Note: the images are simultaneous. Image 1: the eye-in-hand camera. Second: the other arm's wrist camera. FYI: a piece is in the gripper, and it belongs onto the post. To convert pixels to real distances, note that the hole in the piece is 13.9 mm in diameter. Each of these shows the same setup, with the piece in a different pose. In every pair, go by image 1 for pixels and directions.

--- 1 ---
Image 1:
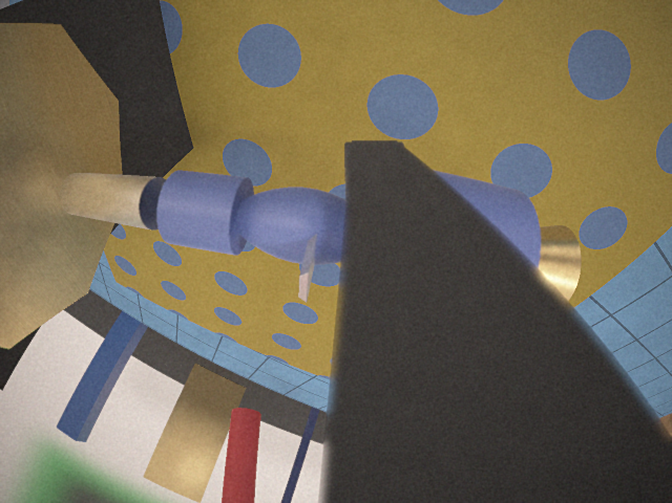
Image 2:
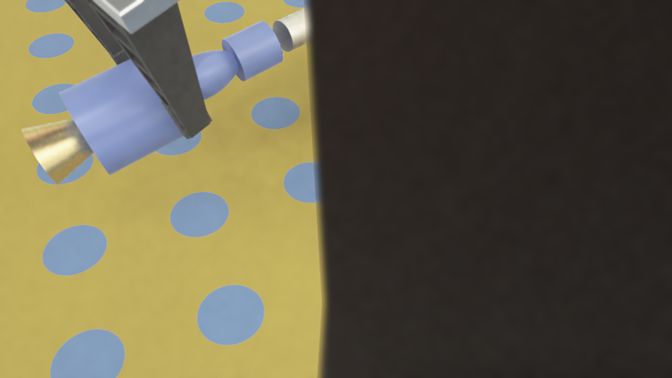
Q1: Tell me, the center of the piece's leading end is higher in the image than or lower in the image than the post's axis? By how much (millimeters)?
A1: 0 mm
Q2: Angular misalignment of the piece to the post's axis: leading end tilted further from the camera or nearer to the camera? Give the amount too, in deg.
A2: 11° nearer
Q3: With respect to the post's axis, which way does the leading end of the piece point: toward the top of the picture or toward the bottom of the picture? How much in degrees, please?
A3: 0°
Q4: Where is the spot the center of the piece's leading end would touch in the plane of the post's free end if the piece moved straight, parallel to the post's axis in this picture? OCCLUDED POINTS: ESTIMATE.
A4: (161, 205)

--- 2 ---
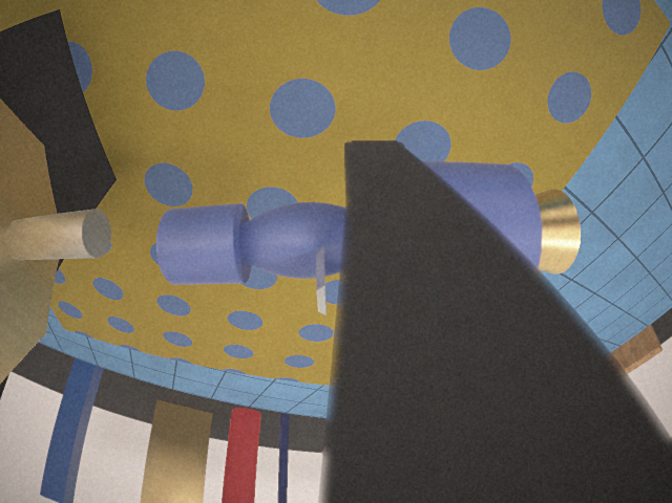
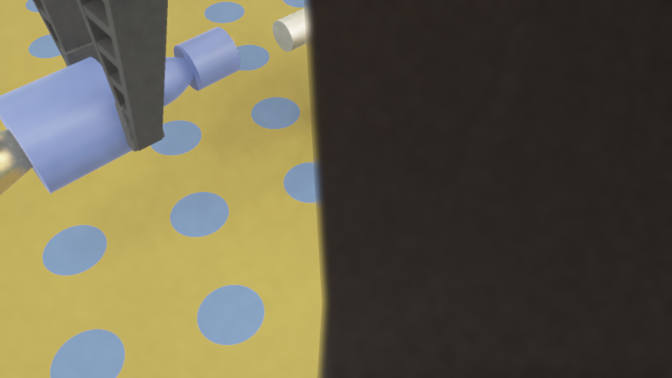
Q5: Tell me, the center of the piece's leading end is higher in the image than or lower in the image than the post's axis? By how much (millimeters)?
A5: 5 mm lower
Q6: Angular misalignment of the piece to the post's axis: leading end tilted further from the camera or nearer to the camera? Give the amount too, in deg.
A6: 2° nearer
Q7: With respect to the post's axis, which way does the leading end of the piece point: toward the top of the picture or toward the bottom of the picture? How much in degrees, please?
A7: 1° down
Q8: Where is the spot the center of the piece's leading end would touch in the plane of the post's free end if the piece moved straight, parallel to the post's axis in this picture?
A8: (97, 250)

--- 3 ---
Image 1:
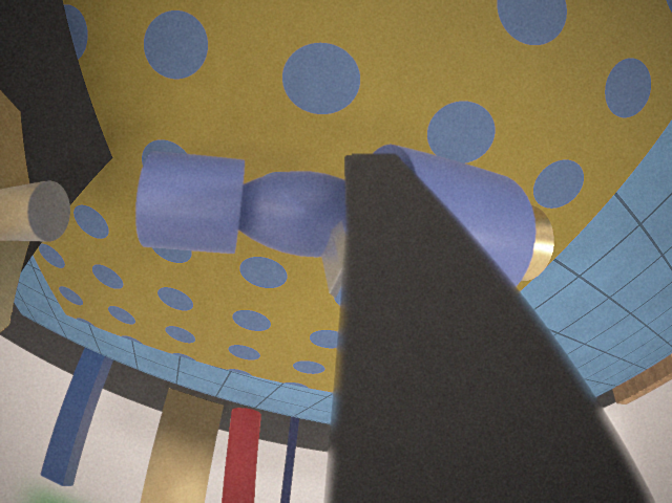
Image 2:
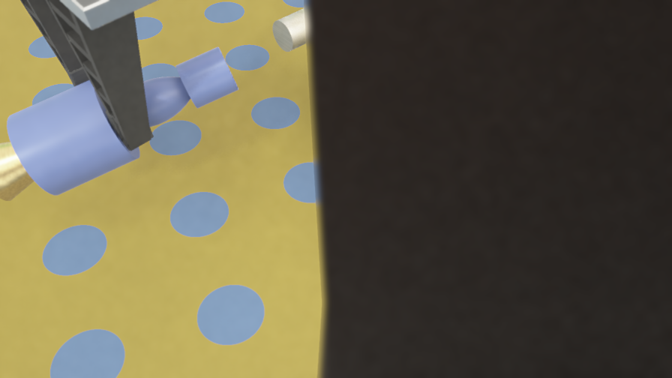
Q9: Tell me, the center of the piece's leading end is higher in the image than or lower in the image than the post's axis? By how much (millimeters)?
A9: 1 mm higher
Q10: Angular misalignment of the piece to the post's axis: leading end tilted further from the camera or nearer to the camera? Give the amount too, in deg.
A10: 23° nearer
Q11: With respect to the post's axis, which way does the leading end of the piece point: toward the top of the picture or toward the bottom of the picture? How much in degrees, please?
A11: 6° up
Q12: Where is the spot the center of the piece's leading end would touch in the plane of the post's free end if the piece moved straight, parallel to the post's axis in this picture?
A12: (63, 204)

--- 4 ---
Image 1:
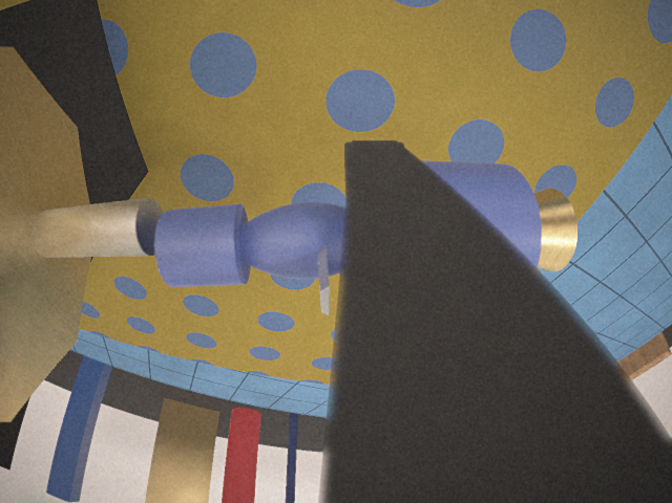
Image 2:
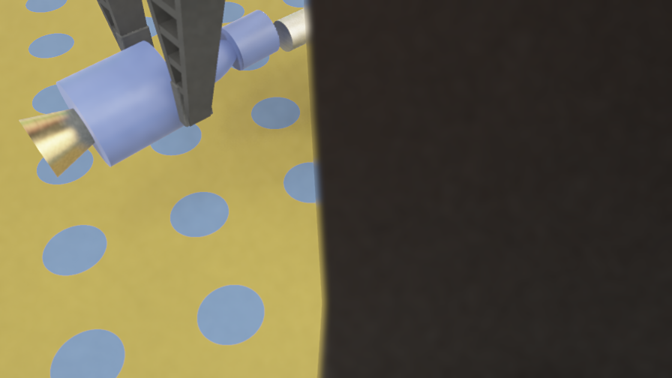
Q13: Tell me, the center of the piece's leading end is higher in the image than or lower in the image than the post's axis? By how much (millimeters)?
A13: 5 mm lower
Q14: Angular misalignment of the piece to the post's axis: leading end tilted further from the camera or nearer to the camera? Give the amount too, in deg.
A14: 5° nearer
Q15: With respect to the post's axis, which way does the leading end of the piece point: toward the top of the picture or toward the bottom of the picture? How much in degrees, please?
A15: 2° down
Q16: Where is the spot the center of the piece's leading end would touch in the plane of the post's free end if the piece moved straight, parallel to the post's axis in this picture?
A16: (159, 248)

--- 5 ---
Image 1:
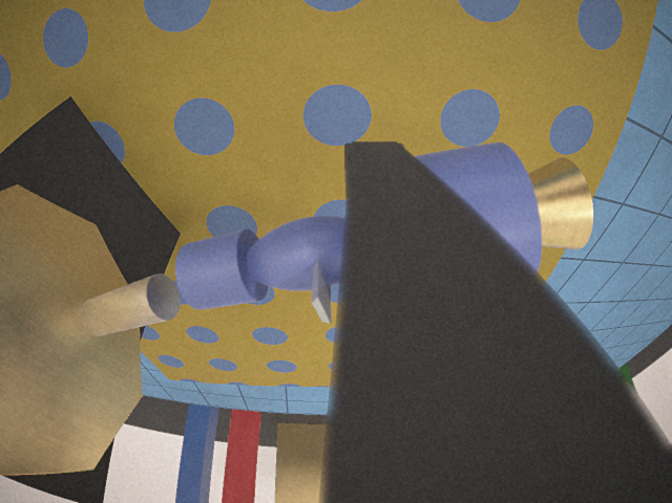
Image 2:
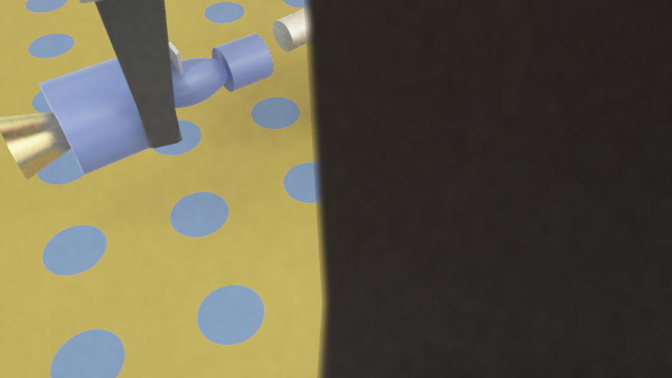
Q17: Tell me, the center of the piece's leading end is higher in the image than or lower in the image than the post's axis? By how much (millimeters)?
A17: 3 mm higher
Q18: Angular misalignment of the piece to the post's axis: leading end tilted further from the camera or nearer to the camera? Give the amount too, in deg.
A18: 5° nearer
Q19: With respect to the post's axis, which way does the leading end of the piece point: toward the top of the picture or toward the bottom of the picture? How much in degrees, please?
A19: 5° up
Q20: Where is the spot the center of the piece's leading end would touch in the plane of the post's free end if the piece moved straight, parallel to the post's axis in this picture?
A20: (168, 284)

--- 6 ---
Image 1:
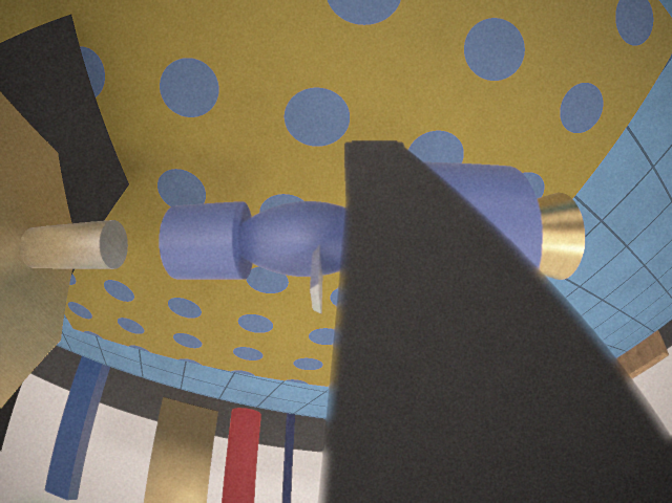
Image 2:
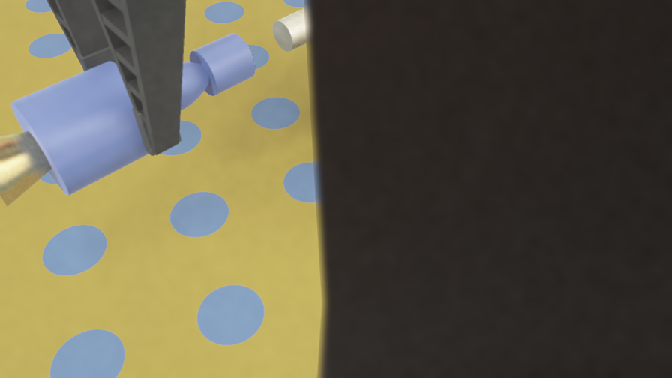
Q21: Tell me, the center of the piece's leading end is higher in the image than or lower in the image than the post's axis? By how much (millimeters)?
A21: 0 mm
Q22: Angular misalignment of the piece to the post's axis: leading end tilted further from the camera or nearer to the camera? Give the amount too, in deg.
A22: 0°
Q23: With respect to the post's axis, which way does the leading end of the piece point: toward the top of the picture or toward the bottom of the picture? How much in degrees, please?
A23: 0°
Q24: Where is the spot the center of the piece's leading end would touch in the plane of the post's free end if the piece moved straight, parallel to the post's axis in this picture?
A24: (114, 244)
